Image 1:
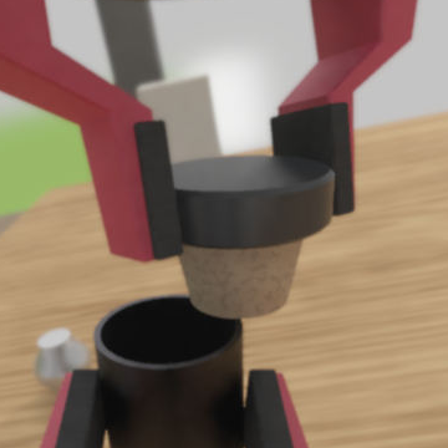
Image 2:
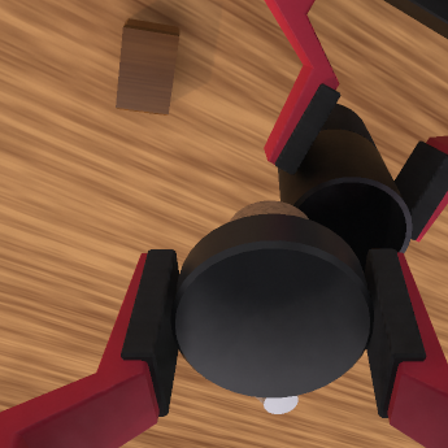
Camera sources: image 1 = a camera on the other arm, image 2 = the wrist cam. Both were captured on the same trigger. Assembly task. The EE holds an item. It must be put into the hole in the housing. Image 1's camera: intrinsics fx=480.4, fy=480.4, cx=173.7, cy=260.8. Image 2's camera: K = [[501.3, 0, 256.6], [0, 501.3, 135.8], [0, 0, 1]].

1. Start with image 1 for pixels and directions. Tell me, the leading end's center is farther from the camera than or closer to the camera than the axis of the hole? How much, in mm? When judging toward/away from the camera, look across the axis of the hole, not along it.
farther, 10.7 mm
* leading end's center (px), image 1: [238, 295]
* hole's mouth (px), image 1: [168, 326]
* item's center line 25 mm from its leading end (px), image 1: [236, 189]
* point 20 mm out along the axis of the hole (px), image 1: [161, 237]
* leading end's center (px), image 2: [269, 239]
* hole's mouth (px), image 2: [347, 233]
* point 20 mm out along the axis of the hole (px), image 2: [362, 289]
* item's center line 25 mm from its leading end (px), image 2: [272, 313]
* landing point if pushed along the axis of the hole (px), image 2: [269, 236]
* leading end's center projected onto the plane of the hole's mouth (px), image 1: [238, 300]
